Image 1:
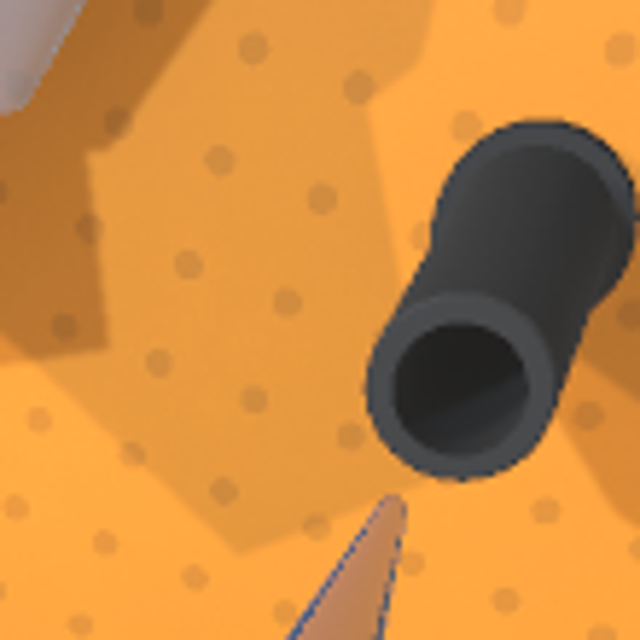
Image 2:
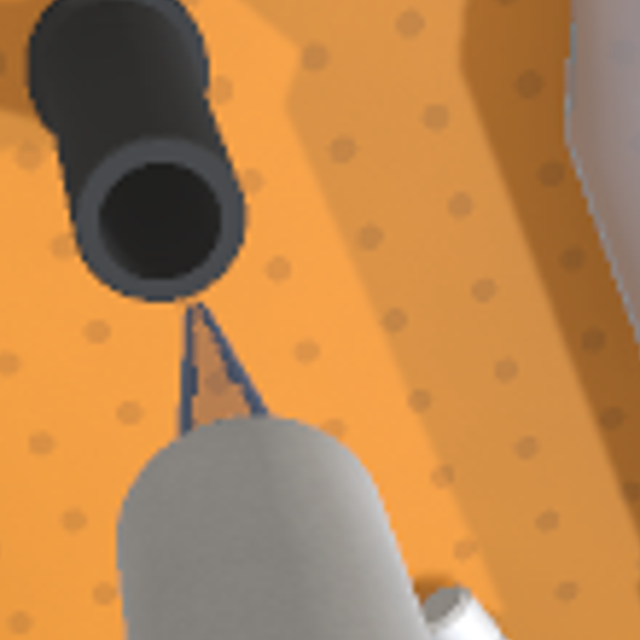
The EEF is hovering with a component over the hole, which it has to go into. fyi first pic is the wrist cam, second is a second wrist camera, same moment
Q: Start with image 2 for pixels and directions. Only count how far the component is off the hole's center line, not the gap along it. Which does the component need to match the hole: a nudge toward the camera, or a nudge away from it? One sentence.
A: It needs a nudge away from the camera.
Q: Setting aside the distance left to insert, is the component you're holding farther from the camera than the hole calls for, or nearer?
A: Nearer
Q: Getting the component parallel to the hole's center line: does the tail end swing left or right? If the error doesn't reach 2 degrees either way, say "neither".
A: neither
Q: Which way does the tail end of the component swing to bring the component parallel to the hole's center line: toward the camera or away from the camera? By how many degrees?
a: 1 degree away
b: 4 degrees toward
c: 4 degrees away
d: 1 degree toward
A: c
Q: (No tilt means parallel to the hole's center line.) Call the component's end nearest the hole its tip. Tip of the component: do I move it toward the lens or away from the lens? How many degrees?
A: Toward the lens, 4°
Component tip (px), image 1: [393, 507]
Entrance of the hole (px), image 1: [459, 391]
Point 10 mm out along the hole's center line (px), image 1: [441, 431]
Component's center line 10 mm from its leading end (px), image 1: [369, 563]
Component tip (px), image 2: [197, 314]
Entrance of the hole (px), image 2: [160, 222]
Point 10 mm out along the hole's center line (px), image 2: [171, 259]
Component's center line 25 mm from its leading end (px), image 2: [222, 420]
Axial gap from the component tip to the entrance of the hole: 26.0 mm
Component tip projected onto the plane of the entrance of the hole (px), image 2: [167, 211]
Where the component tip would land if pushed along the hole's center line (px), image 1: [445, 395]
